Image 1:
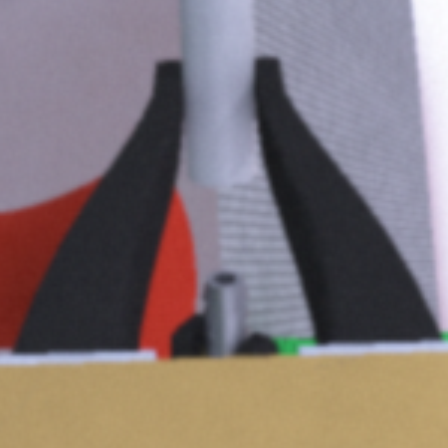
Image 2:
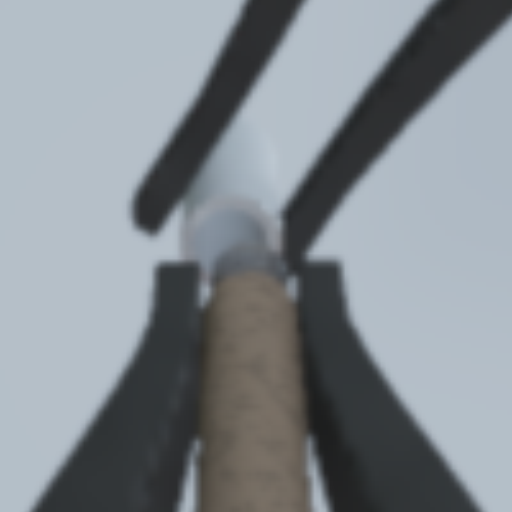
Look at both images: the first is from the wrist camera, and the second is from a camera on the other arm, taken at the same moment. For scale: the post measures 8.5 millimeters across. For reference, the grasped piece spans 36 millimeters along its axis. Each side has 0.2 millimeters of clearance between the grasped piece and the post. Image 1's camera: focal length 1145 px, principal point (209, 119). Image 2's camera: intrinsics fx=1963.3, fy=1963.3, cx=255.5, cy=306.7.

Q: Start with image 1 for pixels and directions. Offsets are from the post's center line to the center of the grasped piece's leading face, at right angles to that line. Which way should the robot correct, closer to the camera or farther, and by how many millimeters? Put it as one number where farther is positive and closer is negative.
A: -3.7 mm
